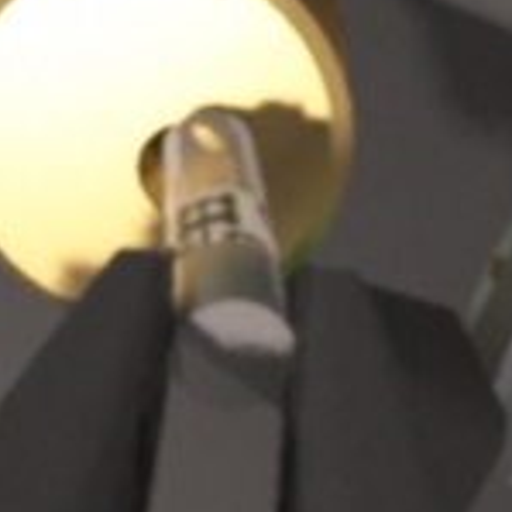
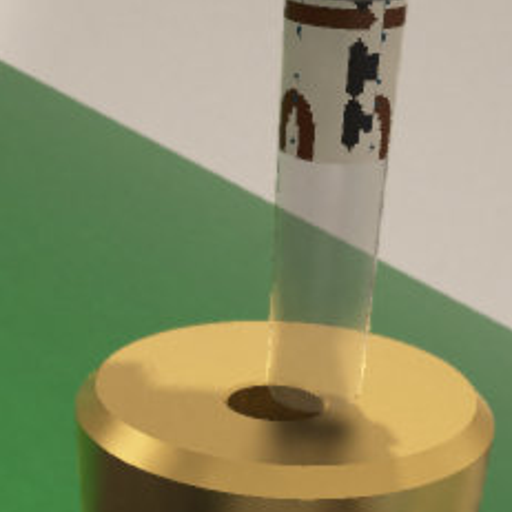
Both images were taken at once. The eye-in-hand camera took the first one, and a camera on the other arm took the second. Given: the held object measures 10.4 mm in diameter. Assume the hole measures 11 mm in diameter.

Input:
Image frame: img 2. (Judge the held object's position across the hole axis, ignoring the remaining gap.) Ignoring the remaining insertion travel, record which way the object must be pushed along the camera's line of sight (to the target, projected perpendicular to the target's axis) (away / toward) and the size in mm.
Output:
Away, 1.4 mm
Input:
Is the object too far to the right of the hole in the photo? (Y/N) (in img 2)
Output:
Y
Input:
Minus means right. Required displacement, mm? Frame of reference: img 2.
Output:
4.1 mm
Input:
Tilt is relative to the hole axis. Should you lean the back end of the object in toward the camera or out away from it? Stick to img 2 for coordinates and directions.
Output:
away
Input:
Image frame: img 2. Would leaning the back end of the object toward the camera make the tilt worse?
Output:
Yes
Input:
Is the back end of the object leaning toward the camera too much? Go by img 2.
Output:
Yes
